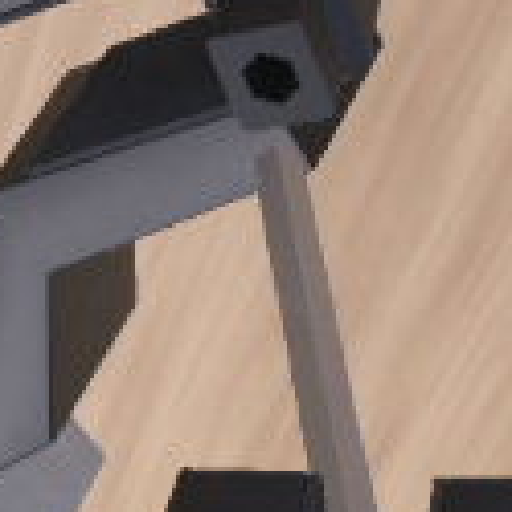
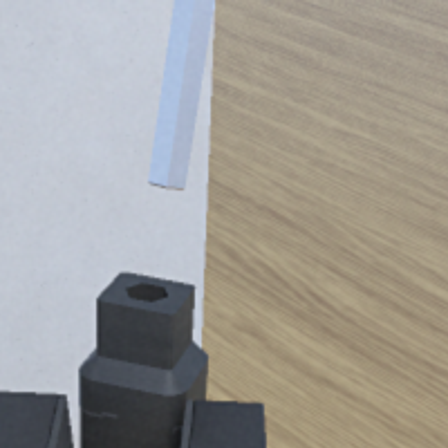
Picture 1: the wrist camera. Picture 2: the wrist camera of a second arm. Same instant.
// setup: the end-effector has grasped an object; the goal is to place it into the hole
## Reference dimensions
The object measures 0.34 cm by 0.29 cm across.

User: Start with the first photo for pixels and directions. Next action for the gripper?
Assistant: Tilt the object's rear end 13 degrees left and 5 degrees away from the camera, pivoting on its tip. Turn it 14 degrees counterclockwise, as seen from its rear end. Shift the object 1.6 mm left. Then slide it straight in.
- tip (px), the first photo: (278, 167)
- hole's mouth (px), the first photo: (271, 78)
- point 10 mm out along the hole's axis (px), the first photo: (248, 171)
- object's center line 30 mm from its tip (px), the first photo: (343, 497)
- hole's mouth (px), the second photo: (146, 292)
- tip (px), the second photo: (166, 186)
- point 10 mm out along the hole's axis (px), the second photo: (150, 173)
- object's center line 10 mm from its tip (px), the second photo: (186, 52)
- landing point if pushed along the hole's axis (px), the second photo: (162, 288)
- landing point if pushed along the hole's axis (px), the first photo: (296, 87)
